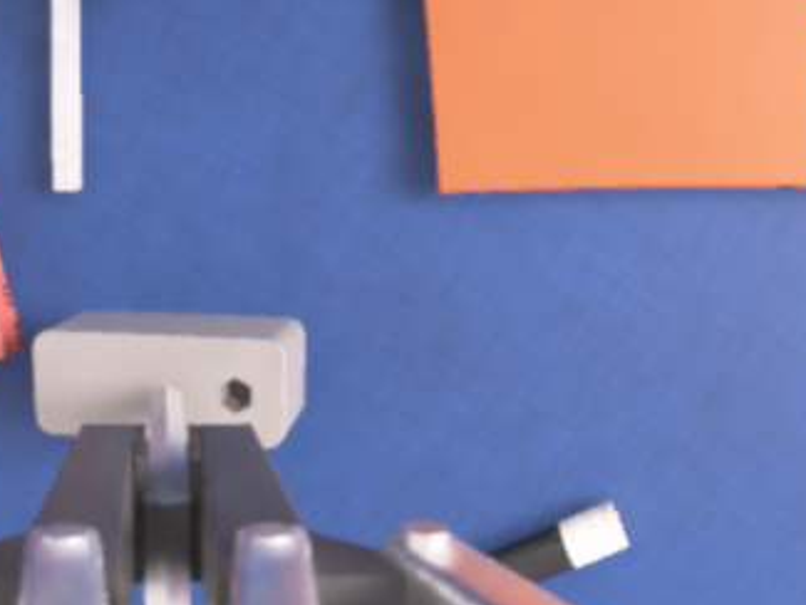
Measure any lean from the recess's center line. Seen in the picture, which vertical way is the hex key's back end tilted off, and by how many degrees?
Up, 3.1°
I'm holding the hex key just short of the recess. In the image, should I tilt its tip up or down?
Up
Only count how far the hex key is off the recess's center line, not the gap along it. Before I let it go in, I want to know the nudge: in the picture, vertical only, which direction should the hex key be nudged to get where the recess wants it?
Up
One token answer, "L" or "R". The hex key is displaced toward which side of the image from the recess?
L
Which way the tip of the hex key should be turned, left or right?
It should be turned to the right.
